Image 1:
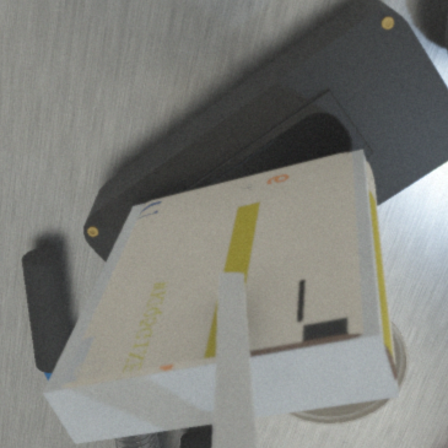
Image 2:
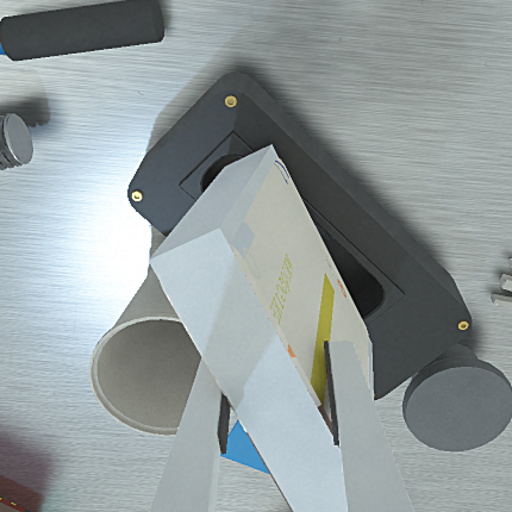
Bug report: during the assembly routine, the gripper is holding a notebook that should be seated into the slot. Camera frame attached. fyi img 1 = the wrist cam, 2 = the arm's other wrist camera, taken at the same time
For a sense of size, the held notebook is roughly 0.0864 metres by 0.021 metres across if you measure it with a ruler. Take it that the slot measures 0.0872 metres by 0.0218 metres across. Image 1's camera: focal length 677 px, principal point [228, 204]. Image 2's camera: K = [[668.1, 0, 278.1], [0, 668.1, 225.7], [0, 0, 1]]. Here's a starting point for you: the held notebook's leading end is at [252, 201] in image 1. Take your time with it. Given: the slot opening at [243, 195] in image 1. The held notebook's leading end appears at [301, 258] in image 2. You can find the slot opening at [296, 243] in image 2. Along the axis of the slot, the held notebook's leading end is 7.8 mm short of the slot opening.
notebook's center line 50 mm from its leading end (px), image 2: [287, 319]
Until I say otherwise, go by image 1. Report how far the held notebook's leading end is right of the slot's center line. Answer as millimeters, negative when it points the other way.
3.0
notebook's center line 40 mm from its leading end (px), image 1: [239, 267]
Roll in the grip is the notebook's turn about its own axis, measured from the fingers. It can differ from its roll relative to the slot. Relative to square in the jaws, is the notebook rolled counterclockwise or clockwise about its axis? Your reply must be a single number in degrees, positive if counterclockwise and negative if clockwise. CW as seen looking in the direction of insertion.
21
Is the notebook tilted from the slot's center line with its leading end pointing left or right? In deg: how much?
right, 8°
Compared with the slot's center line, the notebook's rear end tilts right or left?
left
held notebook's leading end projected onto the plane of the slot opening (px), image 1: [251, 192]
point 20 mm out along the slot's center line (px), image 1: [244, 219]
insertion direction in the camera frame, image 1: [0.00, -0.42, 0.91]
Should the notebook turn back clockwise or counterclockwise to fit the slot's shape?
counterclockwise
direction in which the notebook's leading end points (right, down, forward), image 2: [0.12, -0.32, 0.94]
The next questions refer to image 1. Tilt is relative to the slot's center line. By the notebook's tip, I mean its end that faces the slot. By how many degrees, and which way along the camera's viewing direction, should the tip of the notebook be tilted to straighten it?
5° away from the camera
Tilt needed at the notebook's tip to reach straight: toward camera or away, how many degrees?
Away, 5°
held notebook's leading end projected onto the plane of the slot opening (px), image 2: [300, 249]
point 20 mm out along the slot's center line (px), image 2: [297, 268]
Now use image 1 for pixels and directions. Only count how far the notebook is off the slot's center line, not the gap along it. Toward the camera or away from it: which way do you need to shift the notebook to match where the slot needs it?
Away
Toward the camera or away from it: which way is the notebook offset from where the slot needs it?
Toward
